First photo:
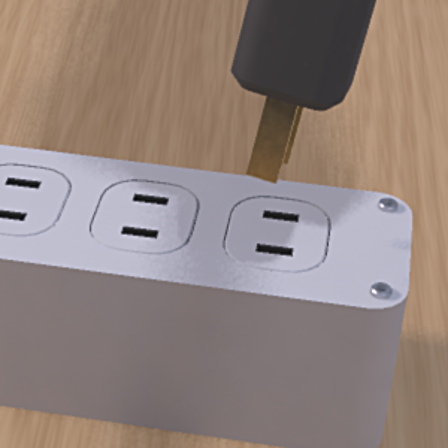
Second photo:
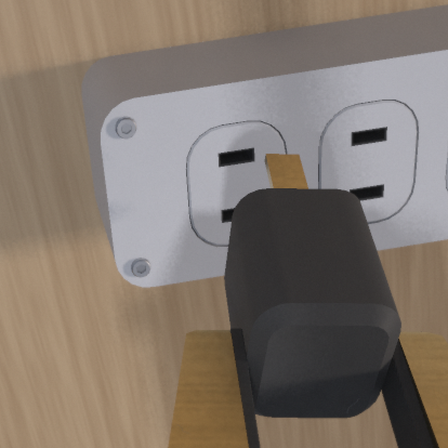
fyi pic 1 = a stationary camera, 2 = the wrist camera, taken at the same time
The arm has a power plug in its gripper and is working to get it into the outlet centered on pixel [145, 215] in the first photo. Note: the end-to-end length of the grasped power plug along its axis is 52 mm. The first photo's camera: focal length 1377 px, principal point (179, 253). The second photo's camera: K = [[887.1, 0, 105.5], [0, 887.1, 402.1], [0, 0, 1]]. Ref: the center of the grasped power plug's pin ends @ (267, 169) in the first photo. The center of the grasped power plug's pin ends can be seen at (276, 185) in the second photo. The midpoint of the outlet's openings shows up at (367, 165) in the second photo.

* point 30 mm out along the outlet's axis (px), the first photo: (149, 95)
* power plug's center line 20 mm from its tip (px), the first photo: (292, 77)
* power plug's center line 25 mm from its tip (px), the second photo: (294, 265)
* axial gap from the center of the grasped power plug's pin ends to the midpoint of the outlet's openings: 19.8 mm
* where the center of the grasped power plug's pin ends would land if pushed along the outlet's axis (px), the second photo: (250, 155)
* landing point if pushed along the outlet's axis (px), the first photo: (260, 248)
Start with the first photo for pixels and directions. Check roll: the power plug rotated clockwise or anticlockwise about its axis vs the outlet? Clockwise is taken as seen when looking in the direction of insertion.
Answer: clockwise
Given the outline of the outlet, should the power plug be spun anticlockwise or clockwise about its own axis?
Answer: anticlockwise
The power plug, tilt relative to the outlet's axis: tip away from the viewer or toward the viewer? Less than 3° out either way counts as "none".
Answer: toward
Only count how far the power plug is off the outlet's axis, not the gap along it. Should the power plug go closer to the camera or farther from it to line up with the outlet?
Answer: Farther
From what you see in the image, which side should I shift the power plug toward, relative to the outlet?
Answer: The left
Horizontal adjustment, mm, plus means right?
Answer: -24.9 mm
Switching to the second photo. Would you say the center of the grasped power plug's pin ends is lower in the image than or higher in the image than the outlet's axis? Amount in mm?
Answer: 3.2 mm higher
